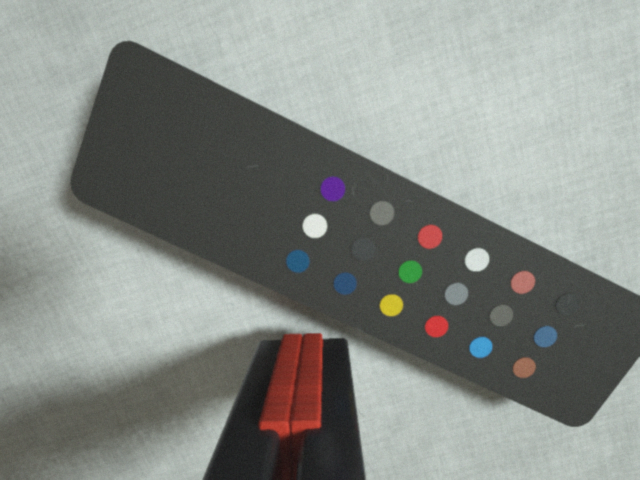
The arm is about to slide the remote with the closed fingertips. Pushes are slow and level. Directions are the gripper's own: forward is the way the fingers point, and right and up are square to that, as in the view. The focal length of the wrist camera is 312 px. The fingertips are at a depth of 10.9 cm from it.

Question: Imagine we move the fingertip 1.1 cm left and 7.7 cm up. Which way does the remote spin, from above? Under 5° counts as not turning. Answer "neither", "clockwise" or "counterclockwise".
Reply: clockwise

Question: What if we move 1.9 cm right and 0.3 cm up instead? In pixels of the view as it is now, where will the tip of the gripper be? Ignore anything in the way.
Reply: (359, 354)
